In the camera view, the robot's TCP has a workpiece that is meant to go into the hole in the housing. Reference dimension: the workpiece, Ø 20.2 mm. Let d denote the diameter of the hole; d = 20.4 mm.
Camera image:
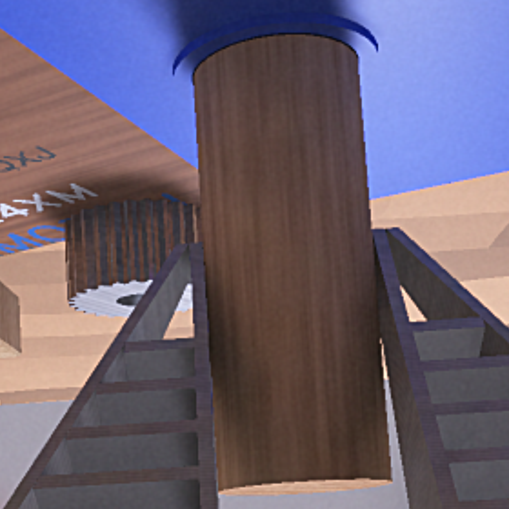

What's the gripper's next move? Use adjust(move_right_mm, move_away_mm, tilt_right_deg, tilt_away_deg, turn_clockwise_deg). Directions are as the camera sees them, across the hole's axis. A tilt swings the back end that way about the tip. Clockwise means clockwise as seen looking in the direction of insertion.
adjust(0.0, -0.1, 0, 0, 0)

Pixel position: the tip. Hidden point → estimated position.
(275, 74)

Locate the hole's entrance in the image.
(274, 73)

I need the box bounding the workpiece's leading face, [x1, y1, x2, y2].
[193, 34, 358, 109]

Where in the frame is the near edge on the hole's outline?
(271, 33)

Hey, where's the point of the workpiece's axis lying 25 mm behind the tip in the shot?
(289, 273)

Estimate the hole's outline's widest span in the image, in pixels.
168

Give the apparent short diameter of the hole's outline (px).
73

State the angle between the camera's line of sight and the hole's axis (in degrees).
65

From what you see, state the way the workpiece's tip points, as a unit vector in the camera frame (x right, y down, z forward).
[-0.05, -0.99, 0.13]

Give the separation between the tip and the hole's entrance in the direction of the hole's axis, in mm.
0.2

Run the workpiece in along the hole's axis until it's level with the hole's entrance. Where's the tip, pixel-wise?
(275, 73)
